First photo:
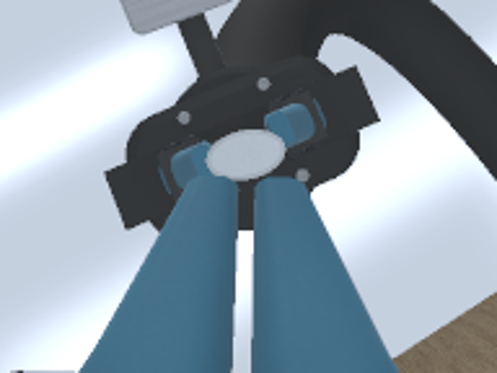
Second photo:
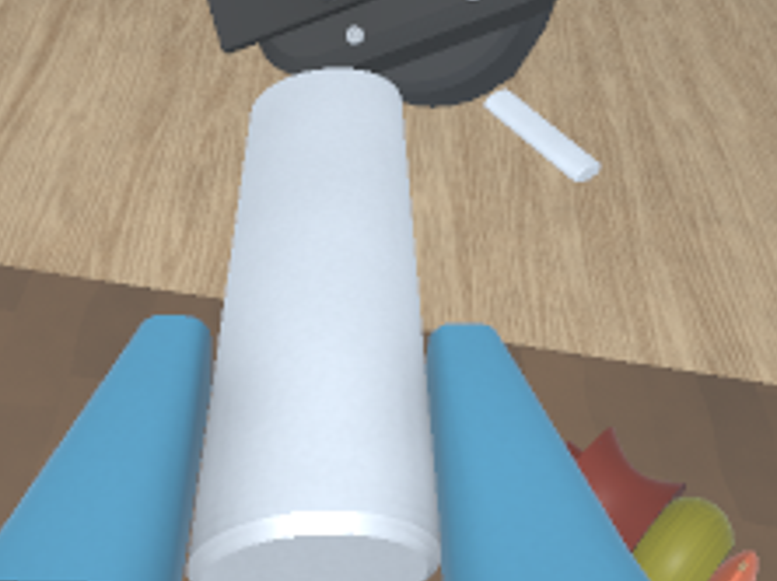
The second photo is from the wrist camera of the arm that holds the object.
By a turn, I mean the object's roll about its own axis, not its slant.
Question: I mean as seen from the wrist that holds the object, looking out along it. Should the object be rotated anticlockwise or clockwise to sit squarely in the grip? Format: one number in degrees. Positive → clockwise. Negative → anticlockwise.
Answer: 11
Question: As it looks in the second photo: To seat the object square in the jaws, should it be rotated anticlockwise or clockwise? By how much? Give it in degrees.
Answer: 11° clockwise
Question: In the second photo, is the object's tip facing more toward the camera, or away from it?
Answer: Away
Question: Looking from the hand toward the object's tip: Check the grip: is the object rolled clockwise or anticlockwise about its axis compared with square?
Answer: Anticlockwise
